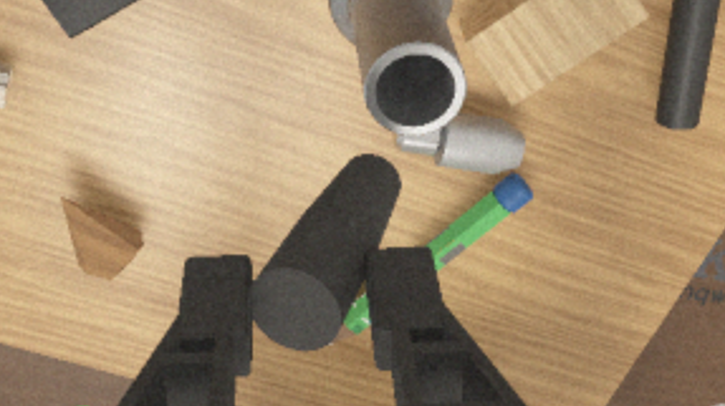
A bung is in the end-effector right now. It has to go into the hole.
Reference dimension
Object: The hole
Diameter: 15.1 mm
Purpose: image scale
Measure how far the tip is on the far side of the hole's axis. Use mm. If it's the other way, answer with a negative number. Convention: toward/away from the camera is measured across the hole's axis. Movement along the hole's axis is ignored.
11.8

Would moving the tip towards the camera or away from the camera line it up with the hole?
Towards

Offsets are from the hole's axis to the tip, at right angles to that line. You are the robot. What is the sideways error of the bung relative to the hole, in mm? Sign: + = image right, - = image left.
-11.3 mm

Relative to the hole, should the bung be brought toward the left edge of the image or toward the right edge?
It should be brought toward the right edge.

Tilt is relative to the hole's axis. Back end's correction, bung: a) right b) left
a

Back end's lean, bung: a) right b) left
b

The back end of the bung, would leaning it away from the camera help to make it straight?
Yes

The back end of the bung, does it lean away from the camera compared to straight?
No

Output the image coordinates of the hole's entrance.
(415, 90)

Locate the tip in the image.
(371, 181)

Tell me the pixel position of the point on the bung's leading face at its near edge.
(366, 153)

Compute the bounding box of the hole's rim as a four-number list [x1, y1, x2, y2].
[375, 53, 455, 126]

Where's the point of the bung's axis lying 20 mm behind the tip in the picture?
(339, 235)

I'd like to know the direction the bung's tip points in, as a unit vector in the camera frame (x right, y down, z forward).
[0.33, -0.47, 0.82]

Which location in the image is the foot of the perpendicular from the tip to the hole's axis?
(421, 113)

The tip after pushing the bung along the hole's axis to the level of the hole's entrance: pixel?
(367, 156)
